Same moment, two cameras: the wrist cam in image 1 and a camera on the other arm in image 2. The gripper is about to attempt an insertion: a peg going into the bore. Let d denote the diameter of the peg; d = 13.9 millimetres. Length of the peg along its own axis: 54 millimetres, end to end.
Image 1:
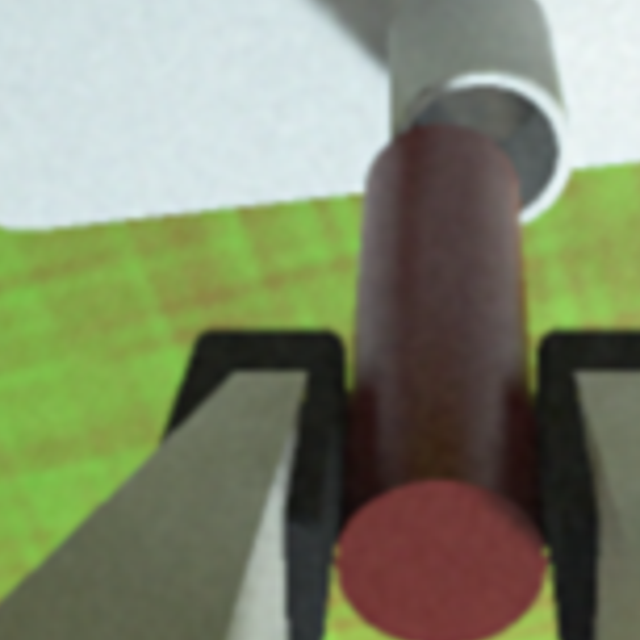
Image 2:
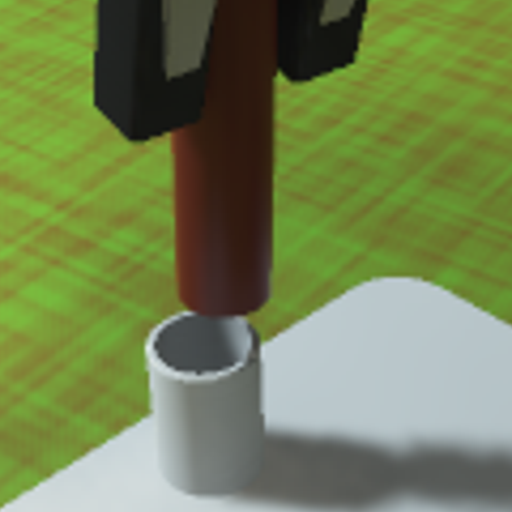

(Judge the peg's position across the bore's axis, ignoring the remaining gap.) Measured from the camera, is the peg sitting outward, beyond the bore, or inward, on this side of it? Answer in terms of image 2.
Outward
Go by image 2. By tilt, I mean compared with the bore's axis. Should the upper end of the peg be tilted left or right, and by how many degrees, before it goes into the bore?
Left, 2 degrees
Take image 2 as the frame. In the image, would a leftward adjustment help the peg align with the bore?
Yes
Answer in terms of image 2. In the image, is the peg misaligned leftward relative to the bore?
No
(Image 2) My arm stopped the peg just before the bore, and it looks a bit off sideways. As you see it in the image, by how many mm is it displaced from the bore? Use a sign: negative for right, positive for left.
-3.6 mm
